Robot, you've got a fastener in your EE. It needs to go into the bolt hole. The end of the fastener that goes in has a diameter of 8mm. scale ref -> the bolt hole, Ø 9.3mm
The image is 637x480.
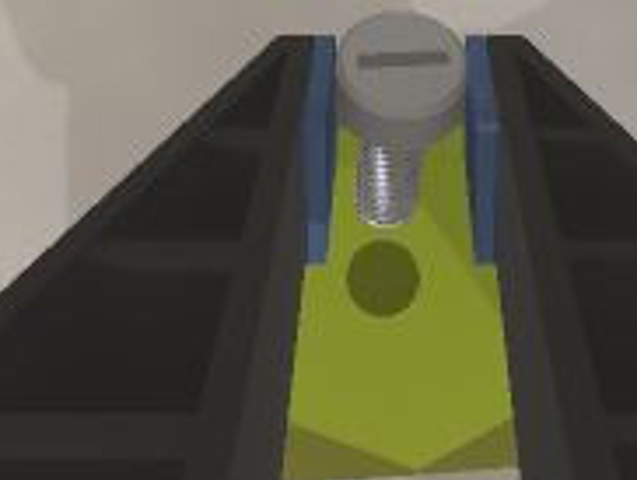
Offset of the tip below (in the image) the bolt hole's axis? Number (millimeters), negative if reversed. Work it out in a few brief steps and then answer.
Tip at (385, 202), bolt hole at (383, 278)
Gap along the axis ≈ 5.3 mm
Pushed straight in, it lands at (384, 205)
Its miss has a component of 73.0 px toward the top of the picture
Scale that way ≈ 8.18 px/mm
Offset = 73.0 / 8.18 = 8.9 mm
Answer: -8.9
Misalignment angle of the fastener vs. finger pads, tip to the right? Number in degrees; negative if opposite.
-4
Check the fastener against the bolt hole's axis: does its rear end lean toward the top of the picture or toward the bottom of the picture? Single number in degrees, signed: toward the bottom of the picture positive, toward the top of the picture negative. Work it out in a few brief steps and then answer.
Tip at (385, 202)
20 mm back along its center line: (397, 105)
If it were straight, that would be at (391, 189)
The difference has a component of 86.2 px toward the top of the picture
At about 8.99 px/mm, that's 86.2 / 8.99 = 9.6 mm
Its rear end leans asin(9.6 / 20) = 29° that way, so its tip points toward the bottom of the picture
Answer: -29
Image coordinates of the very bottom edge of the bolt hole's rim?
(382, 317)
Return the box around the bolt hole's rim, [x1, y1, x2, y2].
[346, 239, 419, 316]
